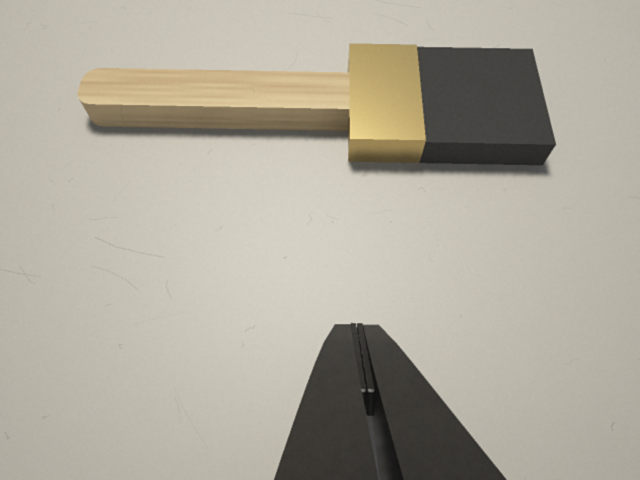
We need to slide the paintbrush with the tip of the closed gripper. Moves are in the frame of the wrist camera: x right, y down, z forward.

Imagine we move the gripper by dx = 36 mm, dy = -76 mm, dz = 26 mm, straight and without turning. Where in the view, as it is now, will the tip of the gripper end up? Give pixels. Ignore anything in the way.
[457, 93]

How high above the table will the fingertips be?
22 mm

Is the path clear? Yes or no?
Yes

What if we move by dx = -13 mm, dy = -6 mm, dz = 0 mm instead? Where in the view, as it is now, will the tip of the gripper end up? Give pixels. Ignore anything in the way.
[310, 311]

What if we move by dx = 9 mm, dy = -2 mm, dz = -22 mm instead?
[398, 342]
